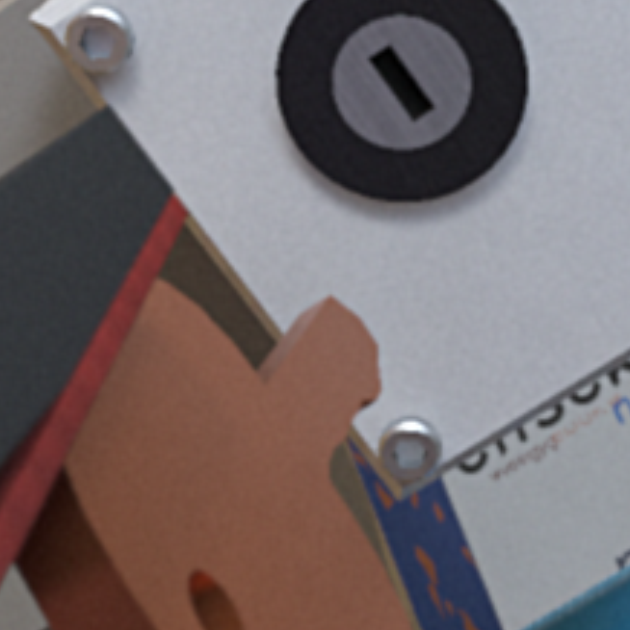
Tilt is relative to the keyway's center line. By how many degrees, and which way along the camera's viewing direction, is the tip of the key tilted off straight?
9.1° away from the camera

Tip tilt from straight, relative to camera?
9.1° away from the camera.

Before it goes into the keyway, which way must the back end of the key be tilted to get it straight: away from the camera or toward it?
The back end must be tilted 9.1° away from the camera.

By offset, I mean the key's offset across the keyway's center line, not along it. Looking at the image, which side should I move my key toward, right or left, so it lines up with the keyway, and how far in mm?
Left, 1 mm

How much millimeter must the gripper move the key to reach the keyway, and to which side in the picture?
1 mm to the left

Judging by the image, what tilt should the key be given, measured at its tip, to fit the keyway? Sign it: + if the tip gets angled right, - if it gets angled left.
-5.2°
